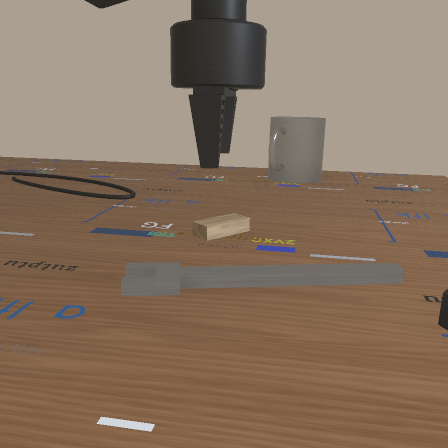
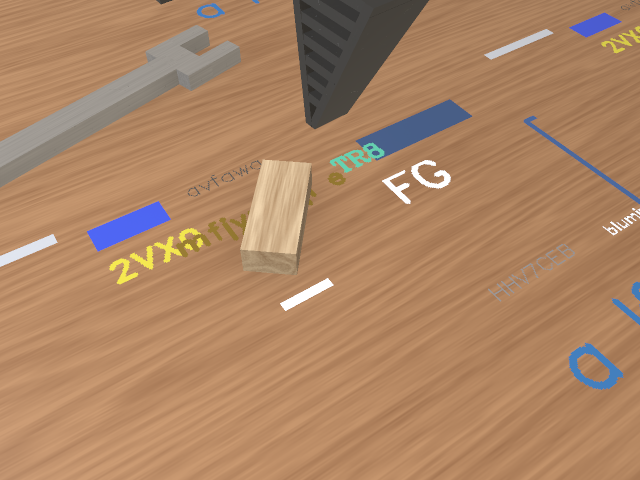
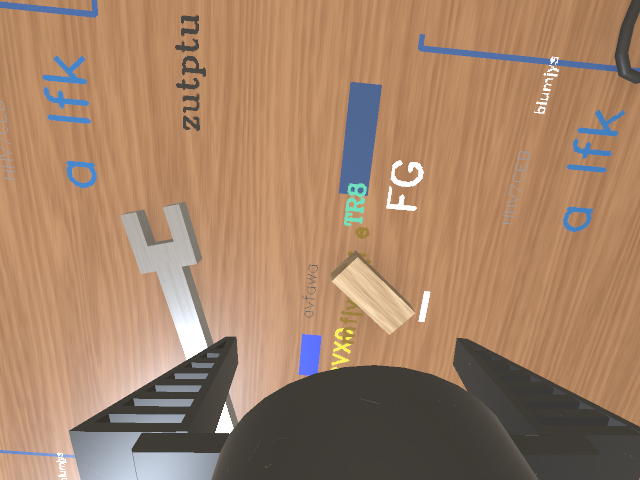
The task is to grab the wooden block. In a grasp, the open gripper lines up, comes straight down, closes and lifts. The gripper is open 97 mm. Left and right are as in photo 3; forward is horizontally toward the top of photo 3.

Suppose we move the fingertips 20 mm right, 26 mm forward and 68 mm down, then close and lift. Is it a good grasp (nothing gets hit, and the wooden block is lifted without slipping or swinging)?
No.

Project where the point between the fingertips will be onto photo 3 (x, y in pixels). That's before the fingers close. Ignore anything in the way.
(369, 249)

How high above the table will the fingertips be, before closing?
6 mm

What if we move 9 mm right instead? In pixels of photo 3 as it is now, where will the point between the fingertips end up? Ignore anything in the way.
(365, 350)

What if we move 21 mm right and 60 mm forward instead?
(401, 218)

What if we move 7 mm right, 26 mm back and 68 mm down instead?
(347, 323)

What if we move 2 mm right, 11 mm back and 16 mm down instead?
(346, 350)
